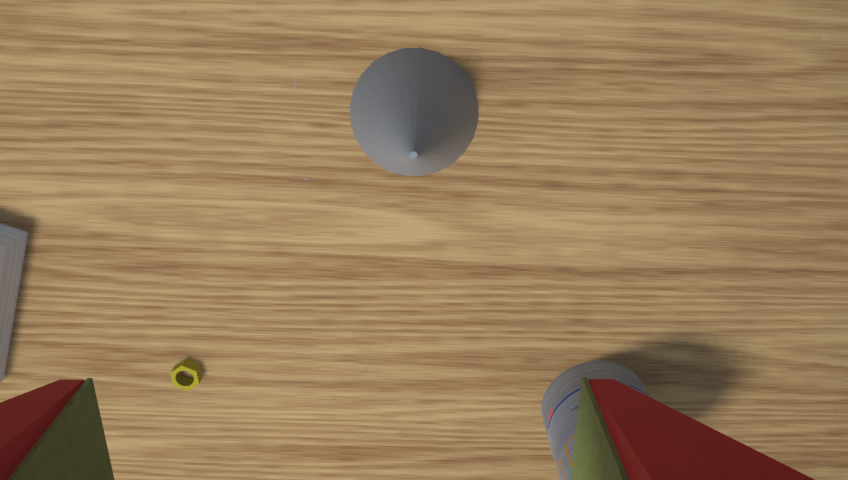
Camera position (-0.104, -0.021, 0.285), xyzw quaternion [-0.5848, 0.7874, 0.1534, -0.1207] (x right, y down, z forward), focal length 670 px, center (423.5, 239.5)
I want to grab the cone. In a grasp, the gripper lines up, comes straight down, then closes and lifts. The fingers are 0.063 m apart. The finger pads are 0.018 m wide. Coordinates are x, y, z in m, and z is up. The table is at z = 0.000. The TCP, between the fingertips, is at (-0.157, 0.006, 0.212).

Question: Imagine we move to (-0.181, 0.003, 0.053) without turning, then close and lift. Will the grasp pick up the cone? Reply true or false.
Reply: false

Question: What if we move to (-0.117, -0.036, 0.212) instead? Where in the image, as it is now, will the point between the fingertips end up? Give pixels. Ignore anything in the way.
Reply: (586, 46)

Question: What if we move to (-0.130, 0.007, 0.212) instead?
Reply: (261, 261)
